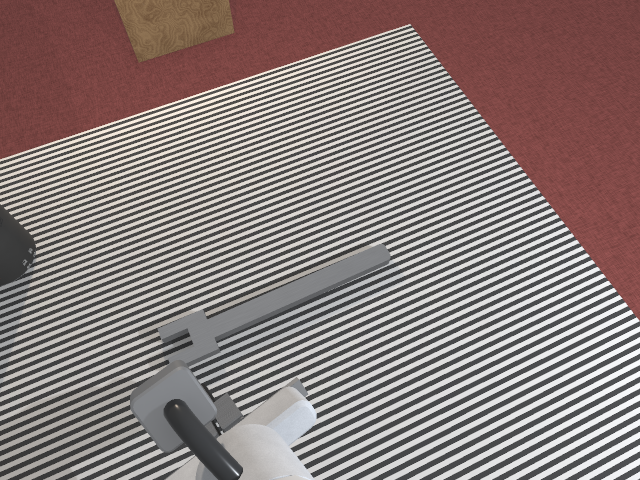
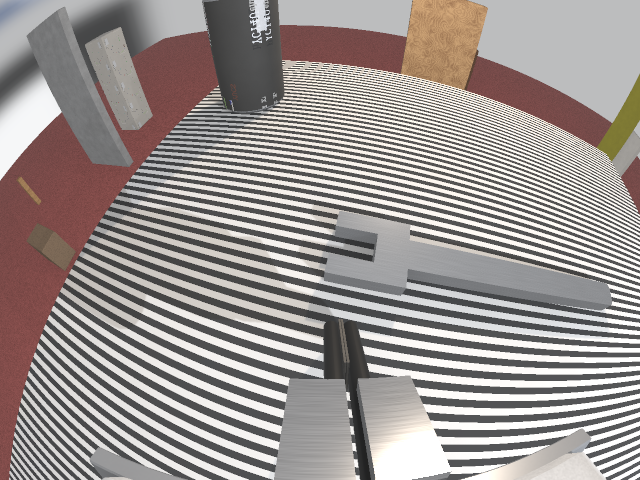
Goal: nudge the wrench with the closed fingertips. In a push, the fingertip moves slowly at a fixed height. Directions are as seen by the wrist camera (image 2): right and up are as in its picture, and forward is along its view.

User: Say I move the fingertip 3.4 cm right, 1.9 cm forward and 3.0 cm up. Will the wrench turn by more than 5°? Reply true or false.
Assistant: true

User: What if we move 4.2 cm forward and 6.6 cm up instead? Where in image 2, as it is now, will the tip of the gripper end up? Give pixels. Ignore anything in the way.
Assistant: (335, 205)

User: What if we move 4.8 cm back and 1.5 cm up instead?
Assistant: (351, 336)

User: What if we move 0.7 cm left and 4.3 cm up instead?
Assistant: (326, 243)
